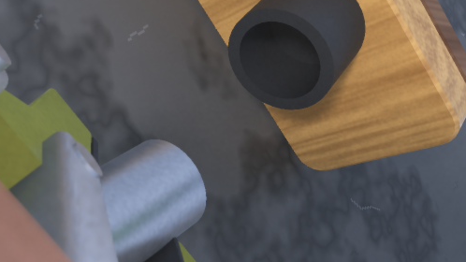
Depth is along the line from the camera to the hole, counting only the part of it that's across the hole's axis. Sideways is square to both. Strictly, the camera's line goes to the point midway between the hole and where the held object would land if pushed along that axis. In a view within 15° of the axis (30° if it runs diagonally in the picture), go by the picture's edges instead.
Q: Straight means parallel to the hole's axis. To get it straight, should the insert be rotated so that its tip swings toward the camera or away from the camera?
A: Toward the camera

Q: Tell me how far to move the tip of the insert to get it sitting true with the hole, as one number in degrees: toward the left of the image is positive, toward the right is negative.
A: 10.9°

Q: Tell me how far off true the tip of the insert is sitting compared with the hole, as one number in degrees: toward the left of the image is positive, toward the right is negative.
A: -10.9°
